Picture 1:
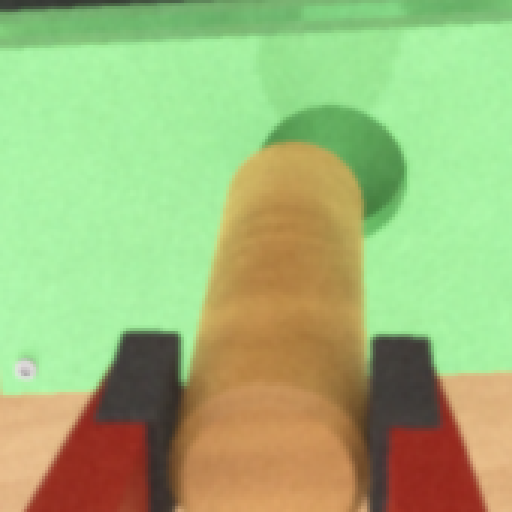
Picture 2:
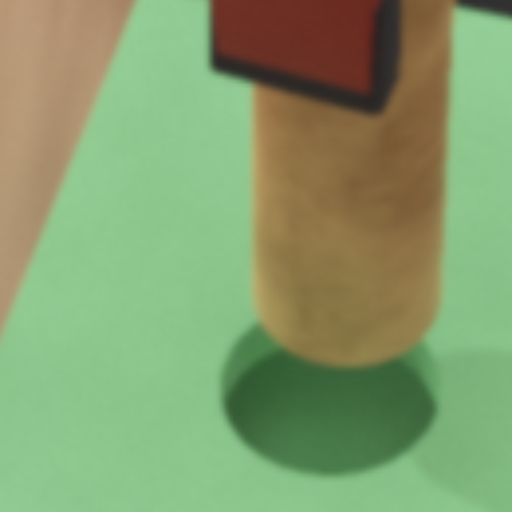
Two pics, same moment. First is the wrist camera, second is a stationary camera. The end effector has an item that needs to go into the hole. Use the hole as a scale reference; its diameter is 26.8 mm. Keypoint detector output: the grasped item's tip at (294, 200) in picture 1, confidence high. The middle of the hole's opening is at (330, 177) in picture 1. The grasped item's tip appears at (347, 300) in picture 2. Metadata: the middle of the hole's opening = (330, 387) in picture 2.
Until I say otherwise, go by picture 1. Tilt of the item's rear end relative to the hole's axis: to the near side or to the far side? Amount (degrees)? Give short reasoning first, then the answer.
Tip at (294, 200)
50 mm back along its center line: (279, 365)
If it were straight, that would be at (279, 365)
The difference has a component of 0.0 px to the far side
At about 6.83 px/mm, that's 0.0 / 6.83 = 0.0 mm
Its rear end leans asin(0.0 / 50) = 0° that way
=> 0°

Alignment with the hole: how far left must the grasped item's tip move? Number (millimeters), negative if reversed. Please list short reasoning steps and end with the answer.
Tip at (294, 200), hole at (330, 177)
Gap along the axis ≈ 9.8 mm
Pushed straight in, it lands at (296, 177)
Its miss has a component of 33.8 px left
Scale that way ≈ 5.71 px/mm
Offset = 33.8 / 5.71 = 5.9 mm
=> -5.9
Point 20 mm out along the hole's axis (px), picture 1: (329, 228)
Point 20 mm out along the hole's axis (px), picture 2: (332, 284)
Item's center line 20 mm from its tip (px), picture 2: (349, 194)
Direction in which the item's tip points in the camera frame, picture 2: [-0.07, 0.63, 0.77]
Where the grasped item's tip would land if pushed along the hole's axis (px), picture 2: (346, 350)

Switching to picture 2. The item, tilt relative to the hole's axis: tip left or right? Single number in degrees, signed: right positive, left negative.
0

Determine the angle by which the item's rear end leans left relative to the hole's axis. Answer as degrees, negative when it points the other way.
0
